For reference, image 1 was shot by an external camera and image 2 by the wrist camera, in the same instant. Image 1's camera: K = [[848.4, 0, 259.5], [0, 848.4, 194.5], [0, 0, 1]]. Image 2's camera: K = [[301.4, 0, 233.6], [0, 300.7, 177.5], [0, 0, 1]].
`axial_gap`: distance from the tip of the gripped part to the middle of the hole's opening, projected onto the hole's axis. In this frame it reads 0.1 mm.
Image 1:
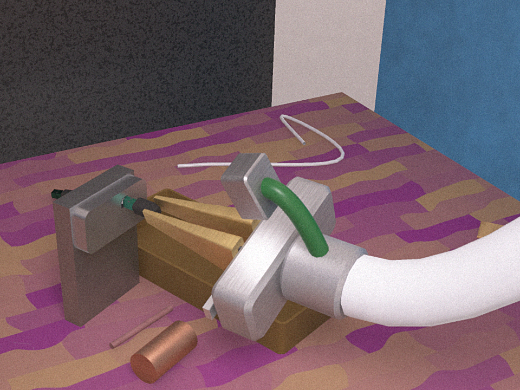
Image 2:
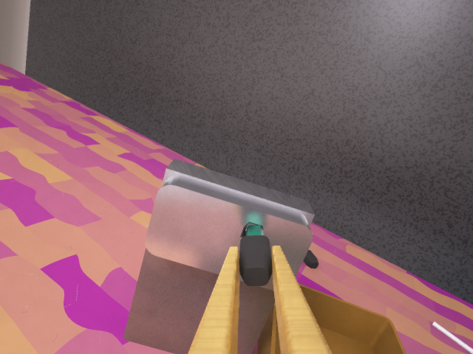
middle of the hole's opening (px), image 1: [125, 201]
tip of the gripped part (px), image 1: [125, 201]
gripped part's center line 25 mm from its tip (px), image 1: [149, 210]
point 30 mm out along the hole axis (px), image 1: [154, 212]
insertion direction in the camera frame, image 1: [-0.84, -0.29, 0.45]
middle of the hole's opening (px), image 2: [252, 231]
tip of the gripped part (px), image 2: [254, 232]
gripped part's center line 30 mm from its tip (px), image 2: [255, 272]
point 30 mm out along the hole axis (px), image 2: [253, 272]
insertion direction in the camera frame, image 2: [0.04, -0.33, 0.94]
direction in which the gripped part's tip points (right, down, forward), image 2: [0.04, -0.33, 0.94]
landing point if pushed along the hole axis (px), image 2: [254, 231]
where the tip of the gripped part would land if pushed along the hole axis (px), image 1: [125, 200]

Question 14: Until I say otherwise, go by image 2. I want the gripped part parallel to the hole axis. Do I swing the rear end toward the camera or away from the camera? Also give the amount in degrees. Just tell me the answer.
0°

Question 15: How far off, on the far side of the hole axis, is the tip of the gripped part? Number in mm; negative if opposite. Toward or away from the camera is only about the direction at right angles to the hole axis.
0.1

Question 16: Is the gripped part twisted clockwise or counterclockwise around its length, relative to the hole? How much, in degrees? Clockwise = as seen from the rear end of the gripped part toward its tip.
counterclockwise, 21°

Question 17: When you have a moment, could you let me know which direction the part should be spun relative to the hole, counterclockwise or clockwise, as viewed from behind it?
Clockwise

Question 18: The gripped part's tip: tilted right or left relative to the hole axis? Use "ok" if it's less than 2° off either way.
ok
